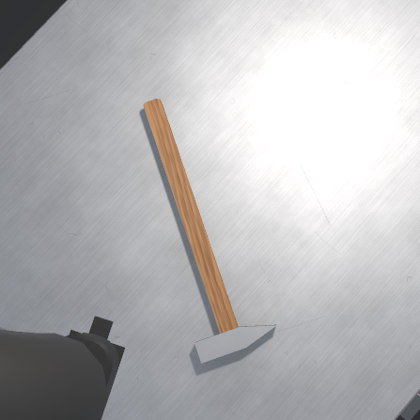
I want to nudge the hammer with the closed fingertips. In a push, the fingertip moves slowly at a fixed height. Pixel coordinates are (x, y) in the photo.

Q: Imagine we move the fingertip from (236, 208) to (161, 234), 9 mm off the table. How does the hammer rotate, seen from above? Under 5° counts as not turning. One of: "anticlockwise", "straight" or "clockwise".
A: anticlockwise
